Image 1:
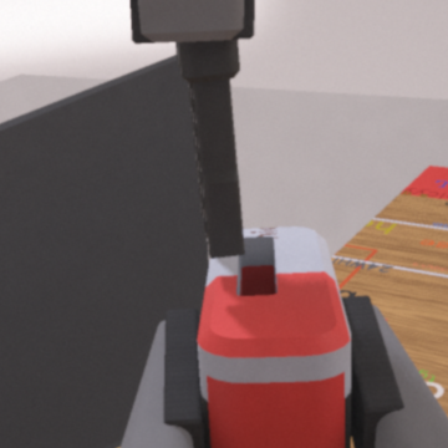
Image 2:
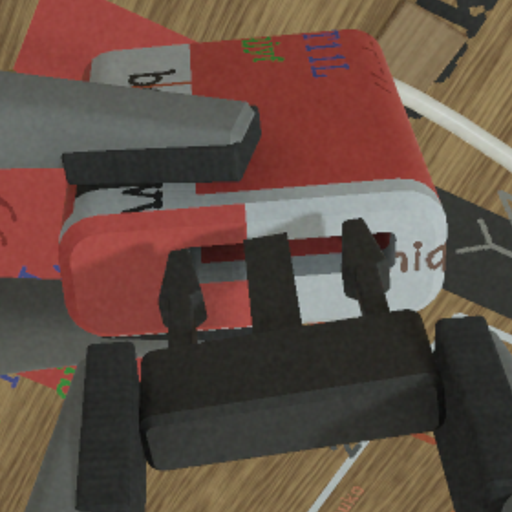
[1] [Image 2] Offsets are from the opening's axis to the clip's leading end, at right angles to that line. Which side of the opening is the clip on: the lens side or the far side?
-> the lens side
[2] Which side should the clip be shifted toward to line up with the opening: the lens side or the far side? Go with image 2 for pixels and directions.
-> the far side
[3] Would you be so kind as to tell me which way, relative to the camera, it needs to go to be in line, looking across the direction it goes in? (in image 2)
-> Away from the camera
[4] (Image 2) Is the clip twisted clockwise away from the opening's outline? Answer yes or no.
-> No
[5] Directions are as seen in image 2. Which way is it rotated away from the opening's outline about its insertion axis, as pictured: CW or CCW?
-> CCW
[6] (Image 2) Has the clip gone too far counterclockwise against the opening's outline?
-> Yes
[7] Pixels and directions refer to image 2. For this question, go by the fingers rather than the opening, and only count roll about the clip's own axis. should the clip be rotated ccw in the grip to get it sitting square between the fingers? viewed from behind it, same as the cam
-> no
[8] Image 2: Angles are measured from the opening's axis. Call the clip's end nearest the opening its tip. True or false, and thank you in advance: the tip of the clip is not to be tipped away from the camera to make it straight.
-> True
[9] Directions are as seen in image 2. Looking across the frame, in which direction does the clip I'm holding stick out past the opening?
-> To the left.
